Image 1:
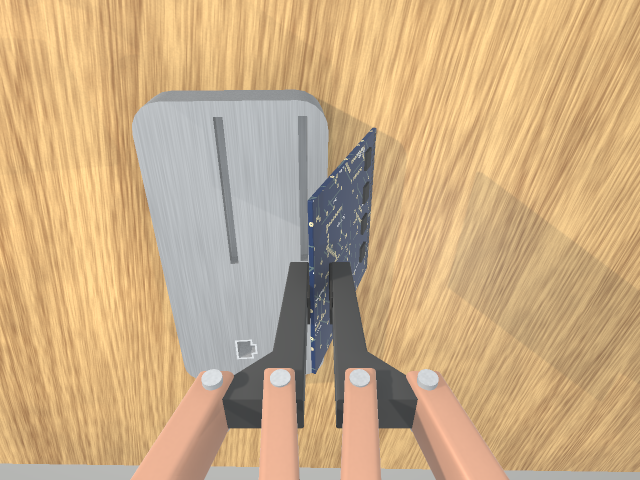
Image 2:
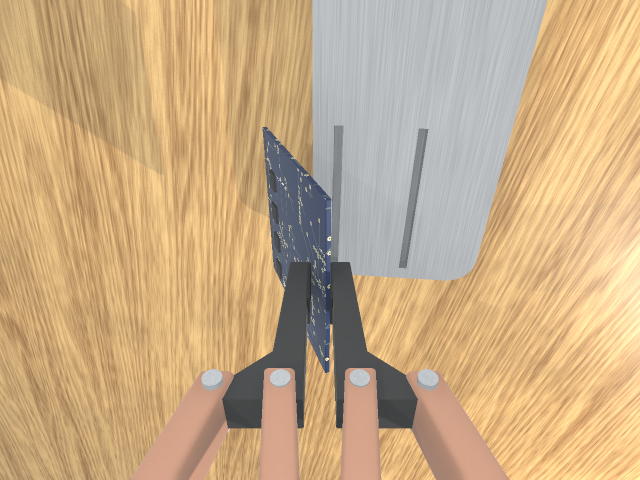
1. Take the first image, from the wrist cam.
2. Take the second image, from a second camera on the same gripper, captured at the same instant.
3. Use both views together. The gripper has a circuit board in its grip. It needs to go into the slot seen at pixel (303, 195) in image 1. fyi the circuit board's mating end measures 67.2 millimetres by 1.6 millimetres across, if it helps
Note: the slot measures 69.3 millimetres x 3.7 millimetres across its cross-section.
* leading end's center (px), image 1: (369, 204)
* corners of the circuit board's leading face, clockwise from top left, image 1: (372, 130), (376, 130), (367, 265), (364, 264)
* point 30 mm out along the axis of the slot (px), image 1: (307, 228)
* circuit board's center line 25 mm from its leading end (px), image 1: (352, 232)
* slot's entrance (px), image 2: (336, 202)
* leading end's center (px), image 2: (270, 203)
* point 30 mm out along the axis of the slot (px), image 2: (332, 239)
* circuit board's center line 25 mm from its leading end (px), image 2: (287, 231)
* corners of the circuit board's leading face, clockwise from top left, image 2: (262, 130), (266, 129), (276, 264), (273, 264)
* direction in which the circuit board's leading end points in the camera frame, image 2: [-0.36, -0.50, 0.79]
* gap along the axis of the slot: 7.5 mm
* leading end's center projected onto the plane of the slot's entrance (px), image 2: (273, 195)
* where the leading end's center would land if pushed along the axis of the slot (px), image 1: (366, 197)
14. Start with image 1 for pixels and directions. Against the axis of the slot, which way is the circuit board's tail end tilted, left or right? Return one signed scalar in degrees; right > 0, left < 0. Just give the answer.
-25
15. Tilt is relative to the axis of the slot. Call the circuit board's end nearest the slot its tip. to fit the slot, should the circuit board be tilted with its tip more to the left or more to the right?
left
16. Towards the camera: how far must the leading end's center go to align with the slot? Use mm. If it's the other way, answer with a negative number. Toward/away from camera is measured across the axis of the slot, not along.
9.4
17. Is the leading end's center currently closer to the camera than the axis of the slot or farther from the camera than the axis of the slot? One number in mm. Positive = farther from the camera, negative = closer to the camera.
9.4
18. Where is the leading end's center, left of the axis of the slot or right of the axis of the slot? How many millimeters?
26.7 mm right
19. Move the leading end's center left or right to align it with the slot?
left
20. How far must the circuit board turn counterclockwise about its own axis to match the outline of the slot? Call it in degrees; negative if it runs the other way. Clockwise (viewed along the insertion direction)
-1
